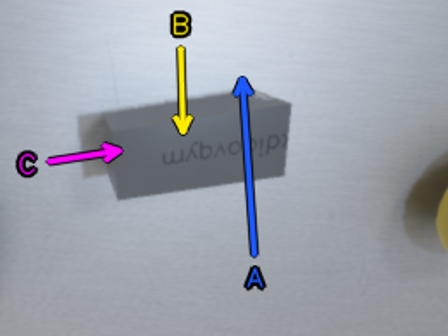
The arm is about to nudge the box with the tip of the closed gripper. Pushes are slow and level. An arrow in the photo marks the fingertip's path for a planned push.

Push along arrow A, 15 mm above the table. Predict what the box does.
It slides, and turns counterclockwise by about 55° (seen from above).
